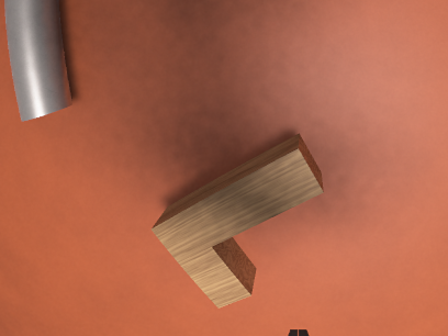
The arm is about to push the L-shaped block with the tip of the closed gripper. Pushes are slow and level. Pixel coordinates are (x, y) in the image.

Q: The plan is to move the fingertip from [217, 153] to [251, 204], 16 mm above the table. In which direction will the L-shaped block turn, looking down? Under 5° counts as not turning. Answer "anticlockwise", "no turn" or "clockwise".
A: clockwise
